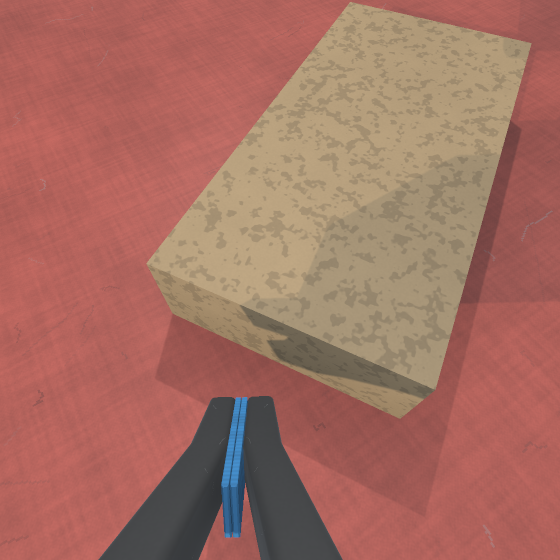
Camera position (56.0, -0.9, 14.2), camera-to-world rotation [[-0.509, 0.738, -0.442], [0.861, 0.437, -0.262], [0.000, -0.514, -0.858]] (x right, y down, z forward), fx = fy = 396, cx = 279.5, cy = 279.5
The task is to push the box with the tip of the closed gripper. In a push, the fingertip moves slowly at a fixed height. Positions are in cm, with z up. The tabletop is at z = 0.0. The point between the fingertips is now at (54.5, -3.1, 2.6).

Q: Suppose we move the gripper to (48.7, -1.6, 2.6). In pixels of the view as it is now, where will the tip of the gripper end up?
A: (373, 288)

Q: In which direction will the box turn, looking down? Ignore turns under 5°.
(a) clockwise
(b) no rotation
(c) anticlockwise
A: c
